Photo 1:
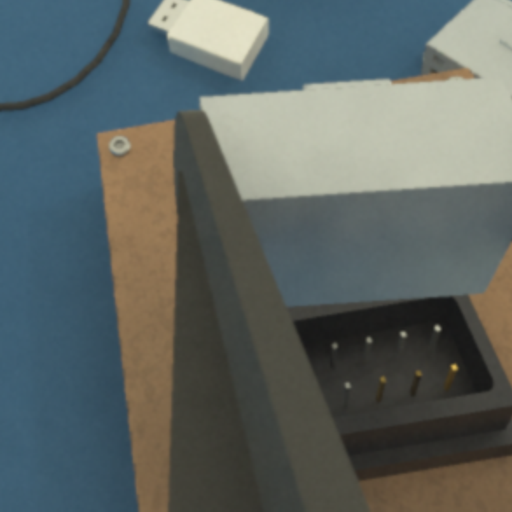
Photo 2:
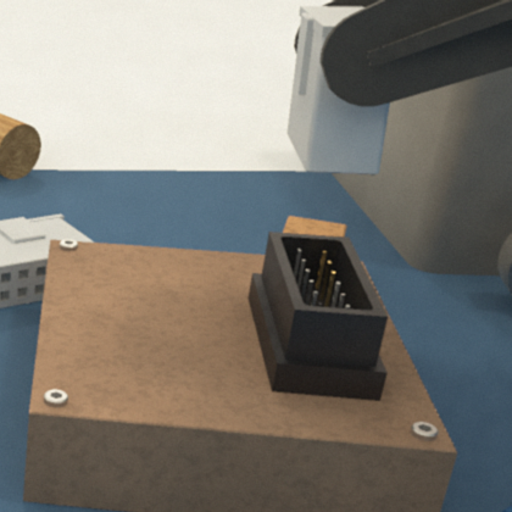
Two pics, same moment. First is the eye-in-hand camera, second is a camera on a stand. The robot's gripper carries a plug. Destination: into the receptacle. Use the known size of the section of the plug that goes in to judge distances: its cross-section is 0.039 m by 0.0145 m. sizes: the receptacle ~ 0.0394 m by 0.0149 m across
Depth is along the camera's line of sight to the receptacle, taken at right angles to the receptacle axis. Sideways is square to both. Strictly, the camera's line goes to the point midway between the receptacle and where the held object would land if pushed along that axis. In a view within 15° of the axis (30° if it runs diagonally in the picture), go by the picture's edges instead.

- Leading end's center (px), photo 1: (337, 252)
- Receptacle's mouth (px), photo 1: (359, 359)
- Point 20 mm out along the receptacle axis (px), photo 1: (367, 309)
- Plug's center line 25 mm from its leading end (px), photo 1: (363, 153)
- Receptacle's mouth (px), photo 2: (323, 270)
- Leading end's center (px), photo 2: (329, 152)
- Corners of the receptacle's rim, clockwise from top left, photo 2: (279, 235), (341, 240), (374, 311), (304, 305)
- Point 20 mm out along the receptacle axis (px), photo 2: (340, 190)
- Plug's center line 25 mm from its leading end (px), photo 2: (345, 35)
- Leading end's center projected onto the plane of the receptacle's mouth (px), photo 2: (305, 275)
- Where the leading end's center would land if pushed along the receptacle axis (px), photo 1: (329, 331)

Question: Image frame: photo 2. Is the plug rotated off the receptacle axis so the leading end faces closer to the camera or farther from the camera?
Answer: Closer

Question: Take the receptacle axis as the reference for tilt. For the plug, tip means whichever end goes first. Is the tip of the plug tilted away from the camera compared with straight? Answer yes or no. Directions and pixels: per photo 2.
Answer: no

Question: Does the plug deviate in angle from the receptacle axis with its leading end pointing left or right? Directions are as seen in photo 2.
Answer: Right

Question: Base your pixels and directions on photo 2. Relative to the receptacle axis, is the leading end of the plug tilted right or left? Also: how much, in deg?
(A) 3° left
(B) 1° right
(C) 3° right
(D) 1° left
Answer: C

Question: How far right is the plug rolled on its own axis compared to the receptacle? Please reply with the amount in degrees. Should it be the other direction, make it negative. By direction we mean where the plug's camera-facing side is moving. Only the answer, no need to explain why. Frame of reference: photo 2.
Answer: -3

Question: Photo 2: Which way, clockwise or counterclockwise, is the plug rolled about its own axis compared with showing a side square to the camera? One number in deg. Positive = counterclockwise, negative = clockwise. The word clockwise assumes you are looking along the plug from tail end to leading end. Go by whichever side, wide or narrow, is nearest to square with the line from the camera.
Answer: +9

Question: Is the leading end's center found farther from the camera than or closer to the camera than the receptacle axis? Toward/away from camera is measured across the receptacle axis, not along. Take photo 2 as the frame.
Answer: Closer

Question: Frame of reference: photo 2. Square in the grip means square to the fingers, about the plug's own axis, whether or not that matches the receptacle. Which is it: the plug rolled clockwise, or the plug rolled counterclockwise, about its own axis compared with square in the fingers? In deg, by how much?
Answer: 0°

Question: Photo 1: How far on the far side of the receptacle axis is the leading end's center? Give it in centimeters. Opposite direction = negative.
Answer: +0.26

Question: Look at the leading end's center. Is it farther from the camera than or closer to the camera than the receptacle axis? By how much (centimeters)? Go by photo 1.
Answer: Farther, 0.26 cm
